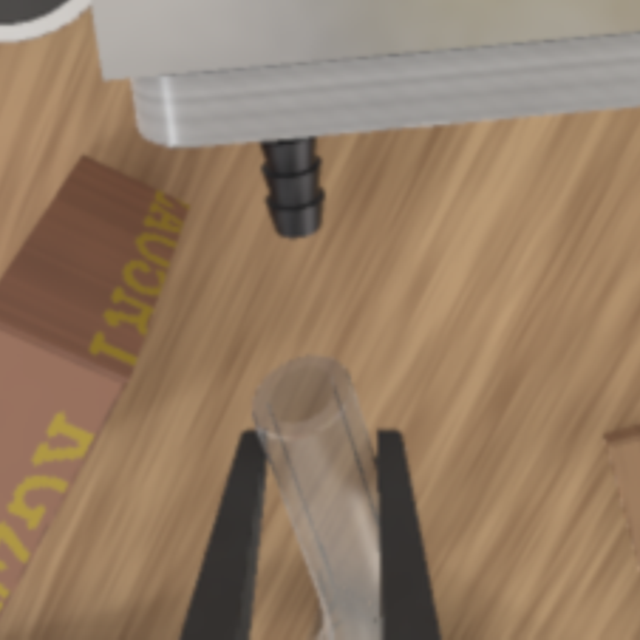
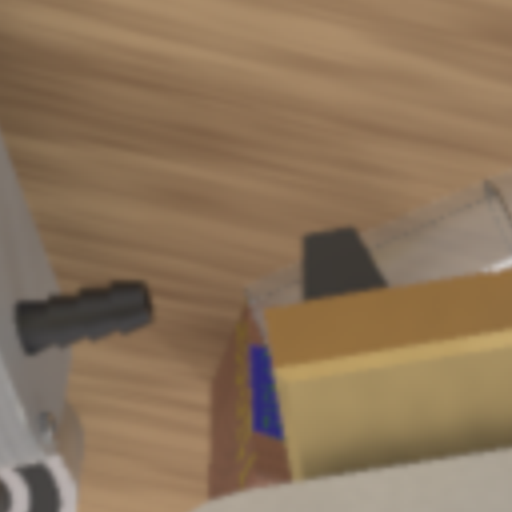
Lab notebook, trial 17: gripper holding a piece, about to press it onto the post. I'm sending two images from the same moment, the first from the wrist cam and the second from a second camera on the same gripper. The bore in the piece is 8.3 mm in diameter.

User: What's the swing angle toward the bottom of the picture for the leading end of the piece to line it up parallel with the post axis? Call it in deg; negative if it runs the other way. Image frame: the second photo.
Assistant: -12
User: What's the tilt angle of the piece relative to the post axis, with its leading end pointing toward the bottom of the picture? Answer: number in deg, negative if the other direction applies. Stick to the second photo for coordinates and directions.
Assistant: 12
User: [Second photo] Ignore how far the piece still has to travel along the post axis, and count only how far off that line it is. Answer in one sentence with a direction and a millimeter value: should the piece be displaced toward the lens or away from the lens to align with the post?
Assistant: It should be displaced 9.9 mm away from the lens.
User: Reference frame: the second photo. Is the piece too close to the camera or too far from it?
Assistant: Too close
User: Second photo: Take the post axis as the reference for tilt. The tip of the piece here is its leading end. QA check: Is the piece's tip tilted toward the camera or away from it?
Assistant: The tip is tilted 2° toward the camera.
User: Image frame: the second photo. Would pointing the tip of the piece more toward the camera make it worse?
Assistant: Yes
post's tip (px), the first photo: (298, 226)
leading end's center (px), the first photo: (301, 393)
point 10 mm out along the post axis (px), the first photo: (306, 295)
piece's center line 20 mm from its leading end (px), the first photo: (340, 509)
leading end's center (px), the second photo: (263, 331)
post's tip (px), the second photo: (148, 301)
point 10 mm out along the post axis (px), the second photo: (219, 285)
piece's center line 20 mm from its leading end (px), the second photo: (411, 267)
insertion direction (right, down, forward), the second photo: [-0.96, 0.21, 0.18]
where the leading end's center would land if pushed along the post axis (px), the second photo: (145, 357)
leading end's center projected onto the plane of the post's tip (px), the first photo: (287, 278)
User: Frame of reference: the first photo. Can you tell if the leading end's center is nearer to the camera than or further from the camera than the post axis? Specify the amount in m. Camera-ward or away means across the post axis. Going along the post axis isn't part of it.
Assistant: nearer, 0.0120 m
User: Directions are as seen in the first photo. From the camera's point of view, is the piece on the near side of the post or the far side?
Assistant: The near side.
